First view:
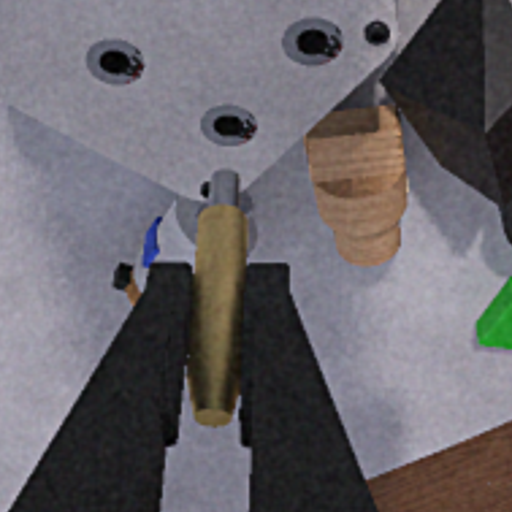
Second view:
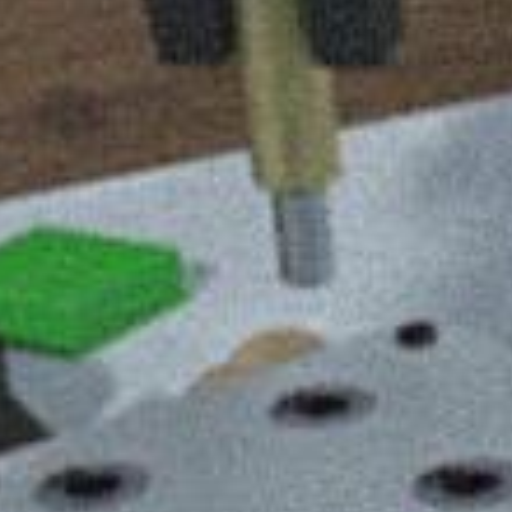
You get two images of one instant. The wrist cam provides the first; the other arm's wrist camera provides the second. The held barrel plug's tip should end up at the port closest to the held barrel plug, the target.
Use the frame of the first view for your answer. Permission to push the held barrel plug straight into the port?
Yes. It's lined up and straight, so guide it straight in.
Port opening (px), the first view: (228, 125)
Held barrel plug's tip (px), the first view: (225, 176)
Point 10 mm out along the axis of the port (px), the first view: (226, 162)
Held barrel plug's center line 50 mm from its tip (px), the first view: (212, 416)
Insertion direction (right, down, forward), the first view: [0.00, -0.63, 0.77]
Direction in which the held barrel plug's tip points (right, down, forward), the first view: [0.00, -0.63, 0.77]
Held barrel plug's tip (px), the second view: (309, 281)
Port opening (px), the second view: (323, 406)
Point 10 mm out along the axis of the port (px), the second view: (312, 314)
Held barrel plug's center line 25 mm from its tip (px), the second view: (282, 38)
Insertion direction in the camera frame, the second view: [0.05, 0.93, 0.36]
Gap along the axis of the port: 13.5 mm
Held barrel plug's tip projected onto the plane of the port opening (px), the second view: (323, 406)
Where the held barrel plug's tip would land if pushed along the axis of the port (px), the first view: (228, 125)
